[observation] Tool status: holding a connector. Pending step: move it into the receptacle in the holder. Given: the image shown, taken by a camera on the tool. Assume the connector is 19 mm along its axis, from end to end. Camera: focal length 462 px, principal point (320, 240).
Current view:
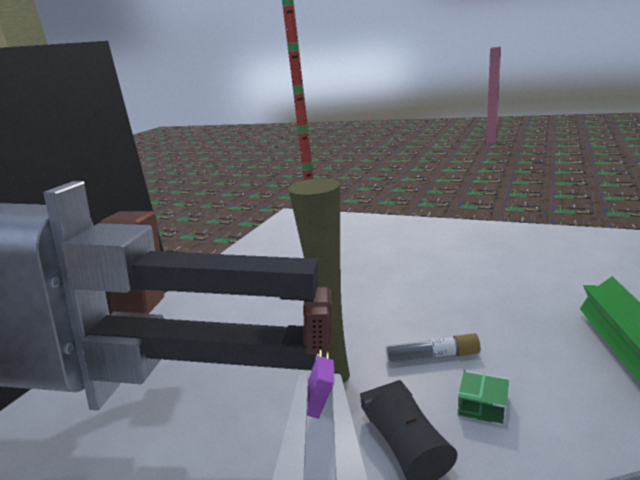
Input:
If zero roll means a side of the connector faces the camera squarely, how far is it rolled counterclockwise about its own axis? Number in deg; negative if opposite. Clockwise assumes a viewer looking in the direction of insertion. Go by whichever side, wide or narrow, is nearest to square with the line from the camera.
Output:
-19
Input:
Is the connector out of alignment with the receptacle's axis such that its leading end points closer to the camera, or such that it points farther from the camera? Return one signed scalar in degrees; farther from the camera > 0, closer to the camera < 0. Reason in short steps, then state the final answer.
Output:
If it were straight, the connector would be seen about 35° from end-on
It's seen about 35° from end-on
Its tail end leans 35 - 35 = 0°
=> 0
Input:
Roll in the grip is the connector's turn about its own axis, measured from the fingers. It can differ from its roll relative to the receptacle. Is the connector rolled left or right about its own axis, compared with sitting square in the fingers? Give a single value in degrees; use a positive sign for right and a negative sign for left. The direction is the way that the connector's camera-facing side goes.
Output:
+19
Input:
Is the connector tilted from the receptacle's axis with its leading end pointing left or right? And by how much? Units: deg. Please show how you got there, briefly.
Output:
Leading end at (318, 365)
10 mm back along its center line: (318, 382)
If it were straight, that would be at (318, 382)
The difference has a component of 0.0 px right
At about 2.76 px/mm, that's 0.0 / 2.76 = 0.0 mm
Its tail end leans asin(0.0 / 10) = 0° that way
=> 0°
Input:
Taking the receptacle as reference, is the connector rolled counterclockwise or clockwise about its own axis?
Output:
Clockwise
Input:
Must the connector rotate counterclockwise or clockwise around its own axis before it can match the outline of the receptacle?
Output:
Counterclockwise
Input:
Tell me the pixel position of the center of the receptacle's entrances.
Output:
(317, 334)
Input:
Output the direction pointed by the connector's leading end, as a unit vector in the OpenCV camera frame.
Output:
[0.00, -0.34, 0.94]
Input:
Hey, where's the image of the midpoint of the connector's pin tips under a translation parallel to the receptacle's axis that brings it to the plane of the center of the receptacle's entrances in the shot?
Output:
(318, 337)
